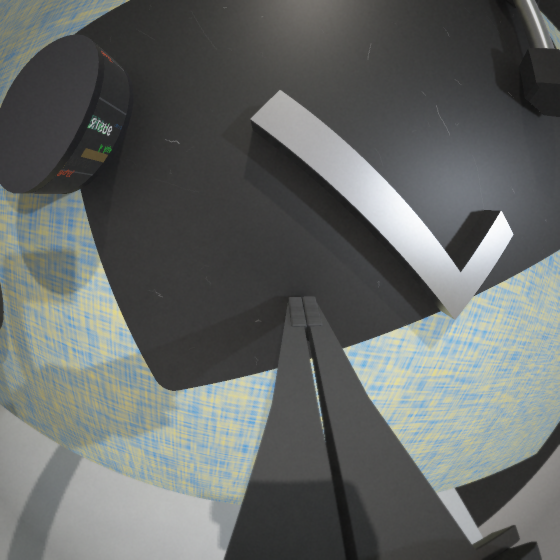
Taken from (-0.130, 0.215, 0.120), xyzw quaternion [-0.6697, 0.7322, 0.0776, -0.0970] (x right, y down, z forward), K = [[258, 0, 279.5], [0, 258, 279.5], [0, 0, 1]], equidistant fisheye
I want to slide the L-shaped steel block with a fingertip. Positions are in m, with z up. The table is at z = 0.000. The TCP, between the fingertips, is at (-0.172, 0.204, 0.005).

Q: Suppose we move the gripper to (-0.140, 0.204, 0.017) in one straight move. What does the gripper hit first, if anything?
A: Nothing

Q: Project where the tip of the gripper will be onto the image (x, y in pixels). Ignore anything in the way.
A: (301, 237)

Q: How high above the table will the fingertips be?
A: 0.017 m

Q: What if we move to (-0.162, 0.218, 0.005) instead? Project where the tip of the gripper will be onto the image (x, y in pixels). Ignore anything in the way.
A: (271, 286)
